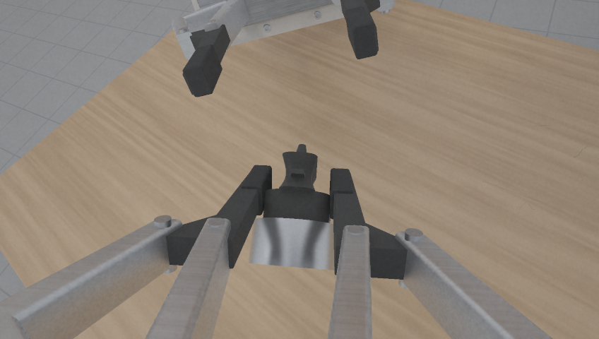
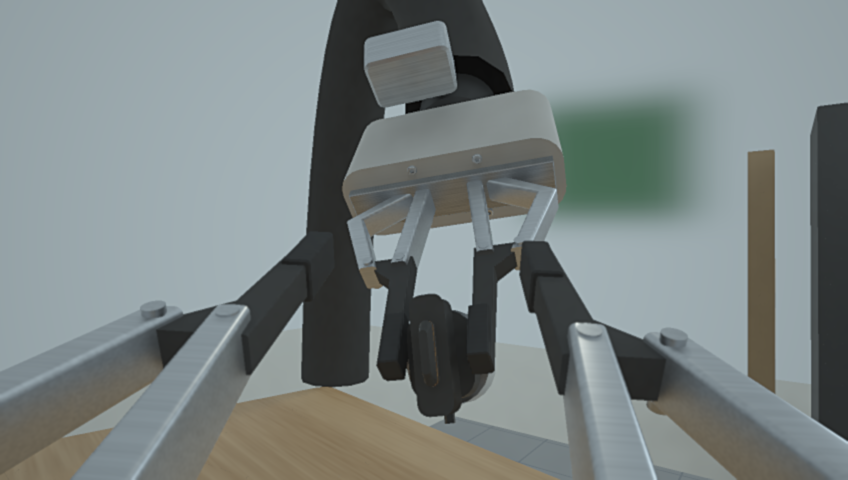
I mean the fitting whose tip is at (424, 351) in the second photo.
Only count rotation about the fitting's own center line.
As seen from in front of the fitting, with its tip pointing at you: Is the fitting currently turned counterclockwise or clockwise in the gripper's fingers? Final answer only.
counterclockwise

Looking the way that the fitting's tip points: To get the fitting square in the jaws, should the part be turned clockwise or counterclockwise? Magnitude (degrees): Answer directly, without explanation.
counterclockwise, 2°
